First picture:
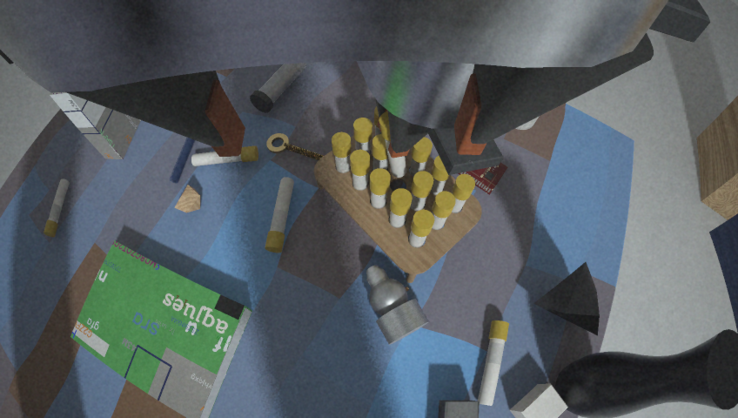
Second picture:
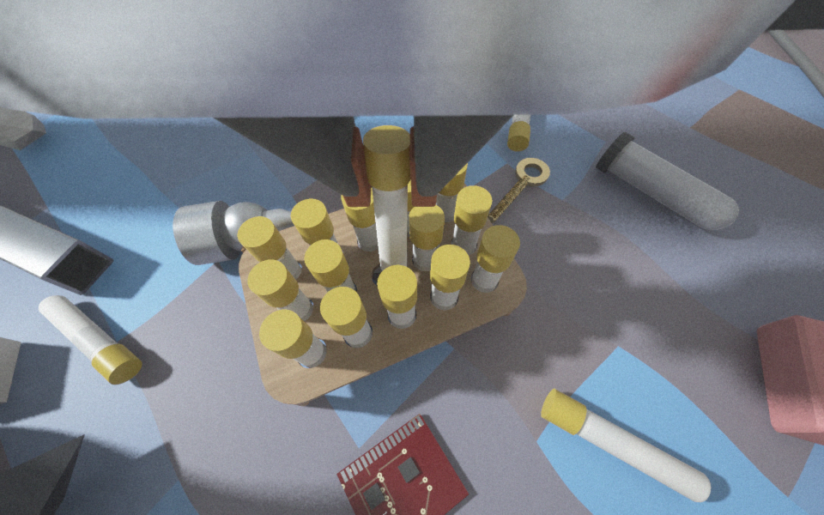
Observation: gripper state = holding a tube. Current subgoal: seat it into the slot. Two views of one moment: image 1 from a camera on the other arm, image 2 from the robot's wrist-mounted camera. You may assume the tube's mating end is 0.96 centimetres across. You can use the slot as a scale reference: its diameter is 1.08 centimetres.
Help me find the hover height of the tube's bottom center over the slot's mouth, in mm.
10 mm
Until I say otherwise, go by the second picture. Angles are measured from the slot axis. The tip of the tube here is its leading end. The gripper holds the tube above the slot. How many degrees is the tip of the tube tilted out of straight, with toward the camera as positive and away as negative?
+8.6°
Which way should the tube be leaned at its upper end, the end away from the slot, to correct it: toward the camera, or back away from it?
Toward the camera
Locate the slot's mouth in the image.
(385, 275)
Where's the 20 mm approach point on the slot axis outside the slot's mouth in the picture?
(379, 250)
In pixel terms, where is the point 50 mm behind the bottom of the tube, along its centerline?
(387, 147)
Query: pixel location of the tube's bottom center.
(393, 266)
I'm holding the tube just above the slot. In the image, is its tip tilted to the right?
No
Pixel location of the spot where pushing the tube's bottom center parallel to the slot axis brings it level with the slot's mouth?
(395, 277)
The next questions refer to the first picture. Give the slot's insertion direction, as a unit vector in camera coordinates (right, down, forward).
[-0.01, 0.44, 0.90]
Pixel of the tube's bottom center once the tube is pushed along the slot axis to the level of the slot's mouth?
(397, 179)
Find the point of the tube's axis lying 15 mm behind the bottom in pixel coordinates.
(396, 158)
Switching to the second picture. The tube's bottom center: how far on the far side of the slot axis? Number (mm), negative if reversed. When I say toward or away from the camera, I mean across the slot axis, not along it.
-2
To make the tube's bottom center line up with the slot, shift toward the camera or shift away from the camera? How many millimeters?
Away, 2 mm
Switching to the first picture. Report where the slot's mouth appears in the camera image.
(398, 185)
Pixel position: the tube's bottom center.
(398, 171)
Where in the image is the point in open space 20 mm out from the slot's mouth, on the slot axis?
(400, 168)
